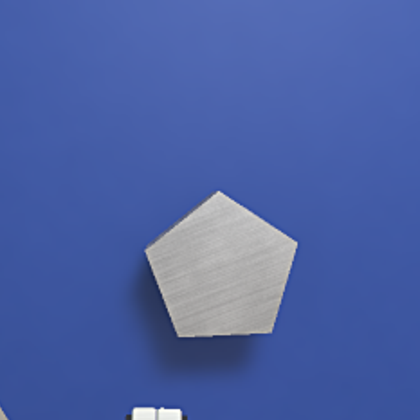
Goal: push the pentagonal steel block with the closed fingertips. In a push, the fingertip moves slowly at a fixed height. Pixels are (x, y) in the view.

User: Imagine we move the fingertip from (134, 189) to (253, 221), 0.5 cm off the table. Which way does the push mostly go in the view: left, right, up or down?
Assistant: right

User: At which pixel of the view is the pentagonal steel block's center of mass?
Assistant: (218, 267)

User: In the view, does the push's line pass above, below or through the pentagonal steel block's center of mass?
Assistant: Above it

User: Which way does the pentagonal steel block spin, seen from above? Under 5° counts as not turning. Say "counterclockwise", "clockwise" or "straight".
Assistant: clockwise
